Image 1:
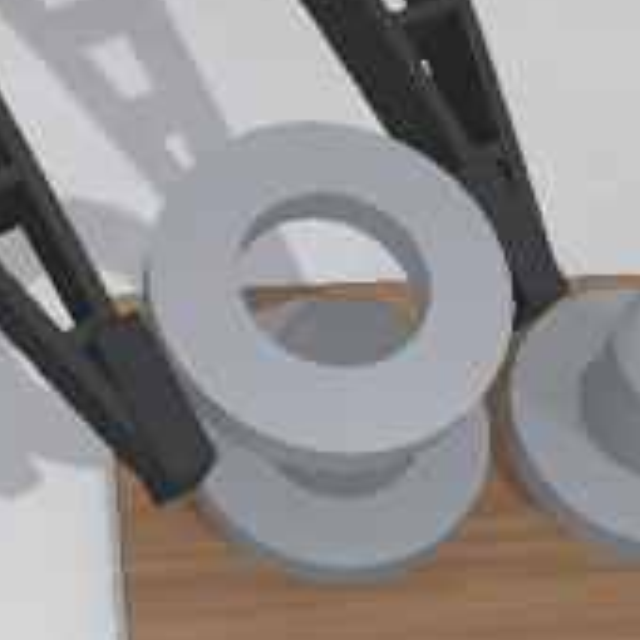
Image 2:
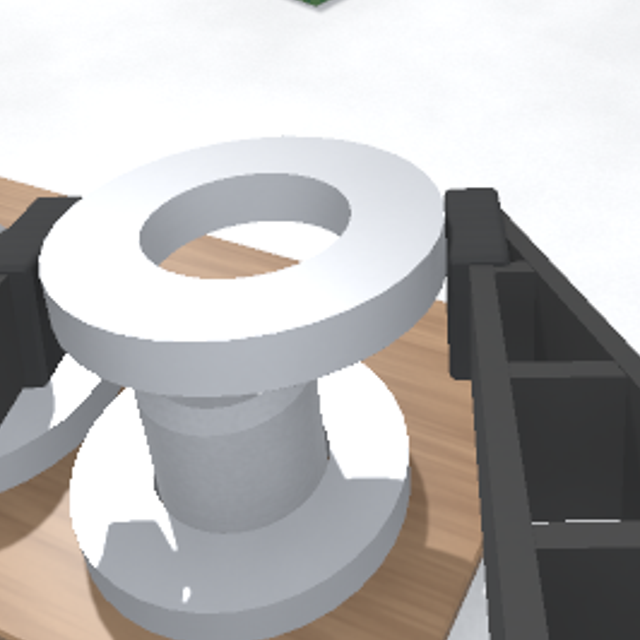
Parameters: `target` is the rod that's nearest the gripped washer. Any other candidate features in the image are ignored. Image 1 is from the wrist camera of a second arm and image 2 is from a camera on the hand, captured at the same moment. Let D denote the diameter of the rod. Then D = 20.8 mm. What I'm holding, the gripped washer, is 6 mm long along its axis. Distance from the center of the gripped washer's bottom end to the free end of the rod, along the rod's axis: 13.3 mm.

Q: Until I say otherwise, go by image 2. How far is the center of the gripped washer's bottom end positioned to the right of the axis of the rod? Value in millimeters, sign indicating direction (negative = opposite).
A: 4.8

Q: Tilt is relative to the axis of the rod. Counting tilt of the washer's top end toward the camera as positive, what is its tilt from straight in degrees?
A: -8.9°

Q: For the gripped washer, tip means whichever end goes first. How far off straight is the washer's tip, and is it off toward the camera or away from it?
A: 8.9°, toward the camera

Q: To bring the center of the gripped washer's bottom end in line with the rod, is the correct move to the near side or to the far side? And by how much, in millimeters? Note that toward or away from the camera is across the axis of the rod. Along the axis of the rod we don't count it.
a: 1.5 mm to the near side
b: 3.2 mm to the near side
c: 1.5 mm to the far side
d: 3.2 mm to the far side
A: d

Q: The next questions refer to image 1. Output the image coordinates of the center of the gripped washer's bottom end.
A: [323, 302]

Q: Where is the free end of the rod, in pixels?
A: [357, 355]

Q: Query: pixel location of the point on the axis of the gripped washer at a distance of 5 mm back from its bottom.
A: [332, 282]

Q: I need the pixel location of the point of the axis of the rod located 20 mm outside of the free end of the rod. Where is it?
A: [380, 261]

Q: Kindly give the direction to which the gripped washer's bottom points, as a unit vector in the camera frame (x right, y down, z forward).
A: [-0.10, 0.24, 0.97]

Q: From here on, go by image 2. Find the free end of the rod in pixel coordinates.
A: [221, 351]

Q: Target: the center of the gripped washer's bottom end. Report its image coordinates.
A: [253, 272]

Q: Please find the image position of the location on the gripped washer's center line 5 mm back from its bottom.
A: [247, 231]

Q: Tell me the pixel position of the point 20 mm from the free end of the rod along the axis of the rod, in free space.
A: [195, 213]

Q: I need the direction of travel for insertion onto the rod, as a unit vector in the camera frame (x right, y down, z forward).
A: [0.04, 0.84, 0.53]

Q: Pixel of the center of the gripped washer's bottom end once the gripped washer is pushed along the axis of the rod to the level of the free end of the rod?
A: [267, 361]

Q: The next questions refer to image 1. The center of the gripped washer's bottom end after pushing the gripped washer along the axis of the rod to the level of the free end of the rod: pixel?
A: [311, 362]
